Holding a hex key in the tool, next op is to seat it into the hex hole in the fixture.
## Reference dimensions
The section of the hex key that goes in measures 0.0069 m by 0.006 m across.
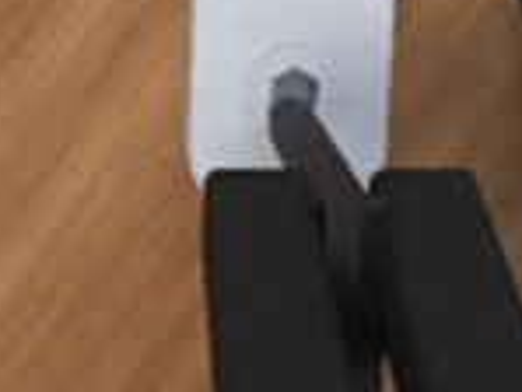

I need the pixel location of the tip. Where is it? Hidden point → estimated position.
x=289, y=119

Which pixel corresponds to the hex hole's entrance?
x=294, y=93

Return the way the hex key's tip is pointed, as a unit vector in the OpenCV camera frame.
[0.01, -0.13, 0.99]

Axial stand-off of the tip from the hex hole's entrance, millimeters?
Unclear when looking along the axis: probably 1 to 21 mm. A look from the side would help.

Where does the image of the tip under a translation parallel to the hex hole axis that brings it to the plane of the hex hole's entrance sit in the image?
x=281, y=107

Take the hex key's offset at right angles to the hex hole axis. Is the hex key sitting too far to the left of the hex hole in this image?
Yes

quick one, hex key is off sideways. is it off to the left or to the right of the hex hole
to the left

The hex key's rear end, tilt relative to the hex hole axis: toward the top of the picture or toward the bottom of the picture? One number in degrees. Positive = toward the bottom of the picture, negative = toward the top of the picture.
1

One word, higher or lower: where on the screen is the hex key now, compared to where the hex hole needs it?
lower

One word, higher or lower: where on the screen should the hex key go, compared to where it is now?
higher
